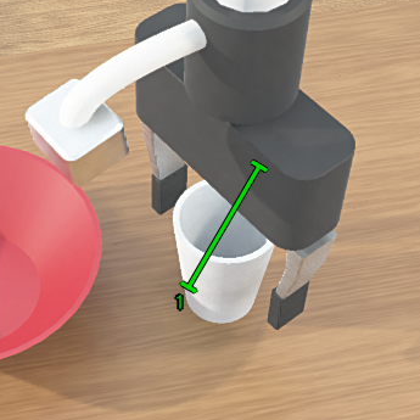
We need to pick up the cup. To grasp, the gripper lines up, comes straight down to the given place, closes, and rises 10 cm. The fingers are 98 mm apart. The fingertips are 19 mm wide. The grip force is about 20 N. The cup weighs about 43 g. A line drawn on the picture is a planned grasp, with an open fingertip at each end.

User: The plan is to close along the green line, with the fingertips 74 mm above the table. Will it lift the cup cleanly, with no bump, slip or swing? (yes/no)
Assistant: yes
